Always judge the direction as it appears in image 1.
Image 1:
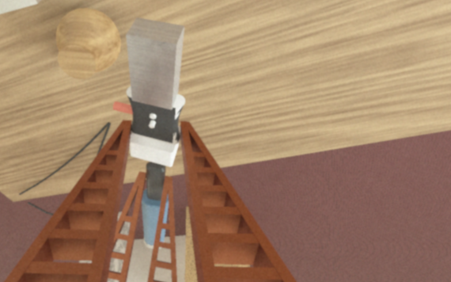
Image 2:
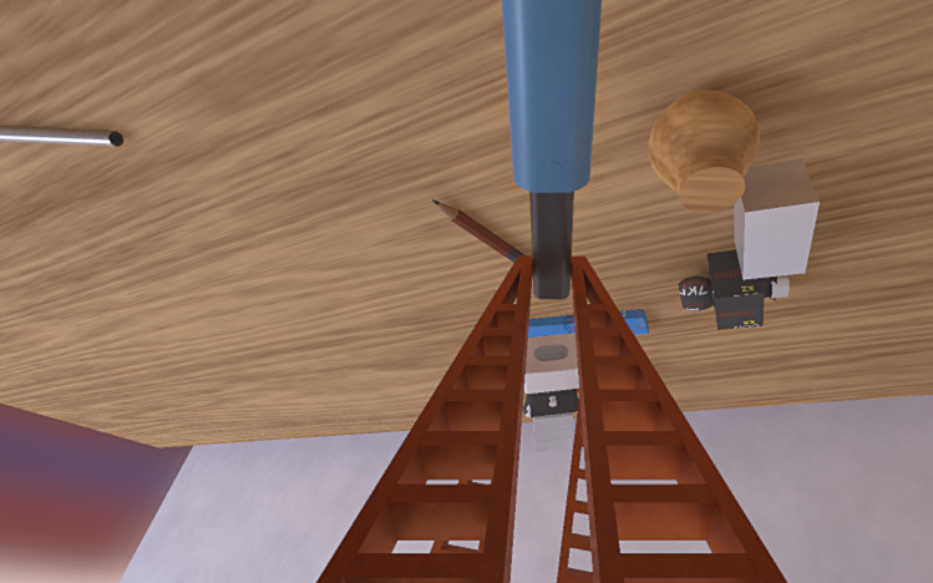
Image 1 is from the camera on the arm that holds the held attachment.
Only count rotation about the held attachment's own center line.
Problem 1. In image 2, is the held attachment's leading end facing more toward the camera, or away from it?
toward
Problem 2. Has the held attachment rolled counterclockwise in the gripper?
no
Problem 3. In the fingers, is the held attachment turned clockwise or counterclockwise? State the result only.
clockwise
